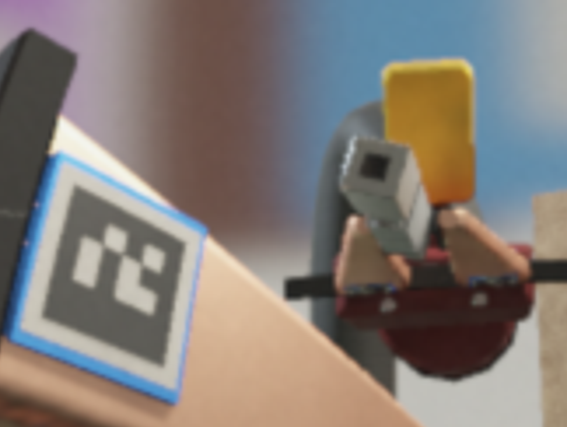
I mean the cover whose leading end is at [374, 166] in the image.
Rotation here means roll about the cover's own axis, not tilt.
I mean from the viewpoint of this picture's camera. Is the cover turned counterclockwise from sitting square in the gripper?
No
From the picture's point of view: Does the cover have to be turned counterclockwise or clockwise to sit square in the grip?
Counterclockwise
